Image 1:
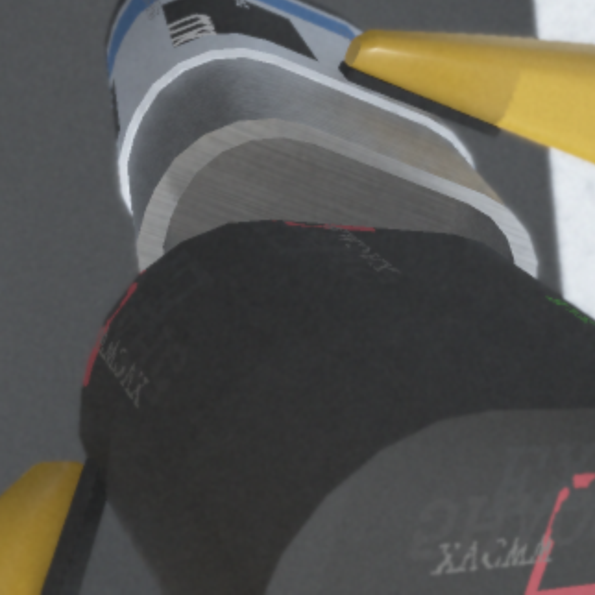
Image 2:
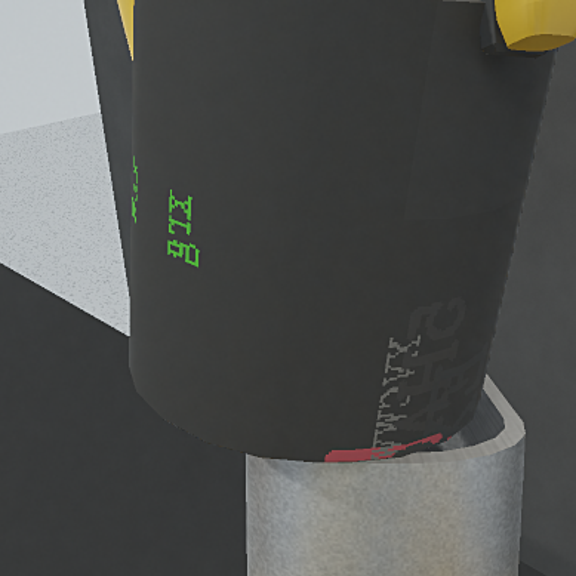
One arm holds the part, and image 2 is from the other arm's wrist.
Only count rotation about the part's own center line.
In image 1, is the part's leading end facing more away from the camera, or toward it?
Away

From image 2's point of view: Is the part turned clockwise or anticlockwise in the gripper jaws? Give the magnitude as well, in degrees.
Clockwise, 18°

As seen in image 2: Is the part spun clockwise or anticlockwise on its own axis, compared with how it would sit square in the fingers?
Clockwise

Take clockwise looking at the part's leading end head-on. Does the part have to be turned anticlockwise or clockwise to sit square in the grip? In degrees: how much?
Clockwise, 18°
